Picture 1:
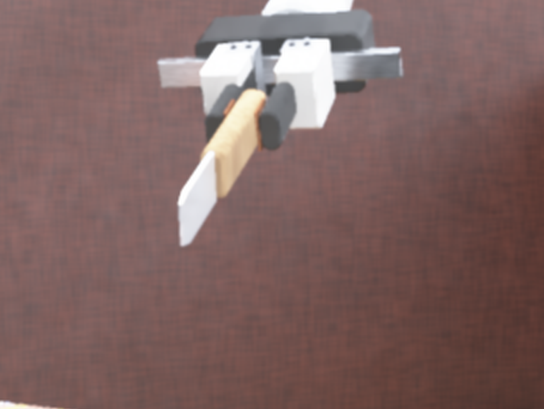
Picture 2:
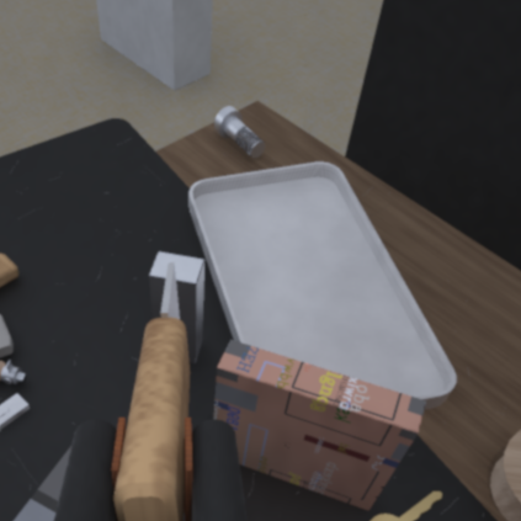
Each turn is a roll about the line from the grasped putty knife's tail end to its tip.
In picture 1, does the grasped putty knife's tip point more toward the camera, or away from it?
Toward
